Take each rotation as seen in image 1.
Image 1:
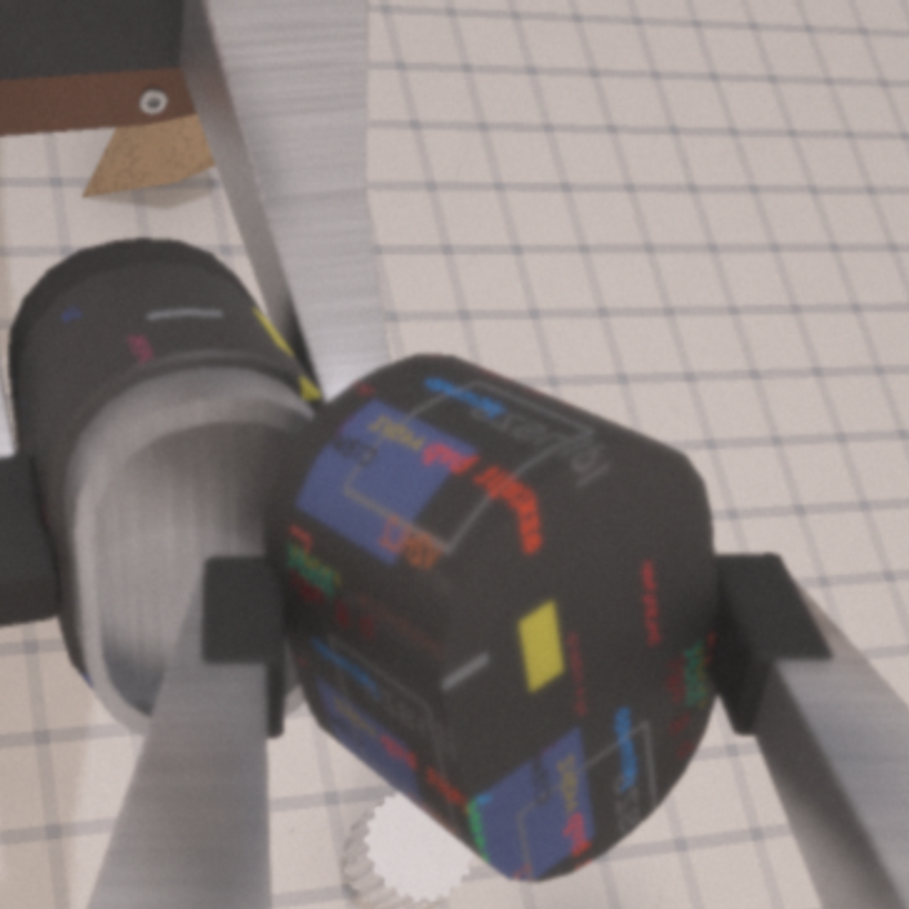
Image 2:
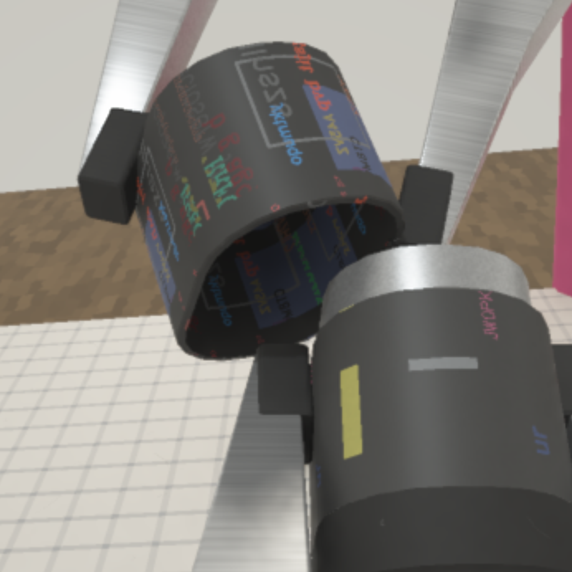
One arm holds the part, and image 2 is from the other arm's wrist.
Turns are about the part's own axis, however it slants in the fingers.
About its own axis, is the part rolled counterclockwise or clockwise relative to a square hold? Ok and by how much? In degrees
Counterclockwise, 16 degrees

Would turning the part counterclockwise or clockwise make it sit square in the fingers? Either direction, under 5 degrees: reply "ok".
Clockwise
